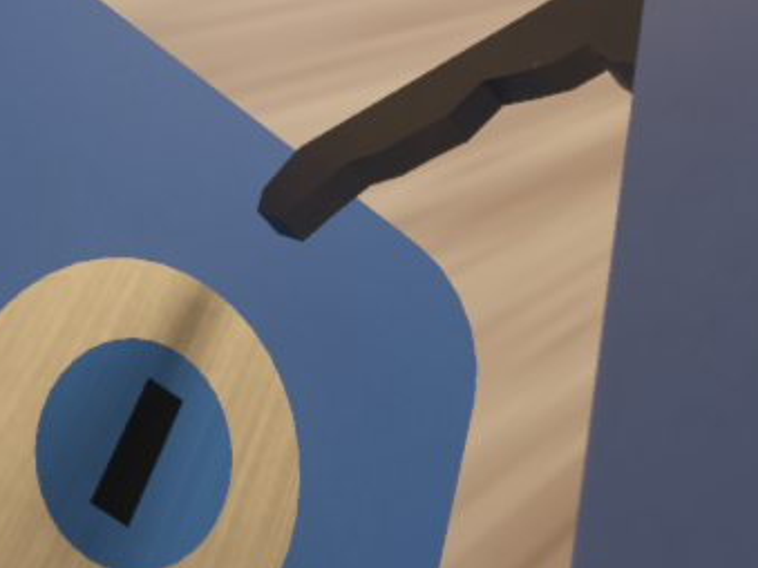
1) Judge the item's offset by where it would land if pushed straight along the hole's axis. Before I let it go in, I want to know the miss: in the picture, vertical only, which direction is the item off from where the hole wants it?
Up

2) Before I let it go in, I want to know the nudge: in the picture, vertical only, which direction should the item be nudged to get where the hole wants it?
Down

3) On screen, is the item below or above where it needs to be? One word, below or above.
above

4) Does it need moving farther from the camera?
No.

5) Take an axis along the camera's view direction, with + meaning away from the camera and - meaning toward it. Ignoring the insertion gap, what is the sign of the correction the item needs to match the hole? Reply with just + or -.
-

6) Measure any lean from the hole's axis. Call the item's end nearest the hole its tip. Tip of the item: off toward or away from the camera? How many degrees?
Toward, 16.8°

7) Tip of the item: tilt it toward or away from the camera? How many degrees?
Away, 16.8°

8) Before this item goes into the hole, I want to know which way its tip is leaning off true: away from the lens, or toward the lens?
Toward the lens
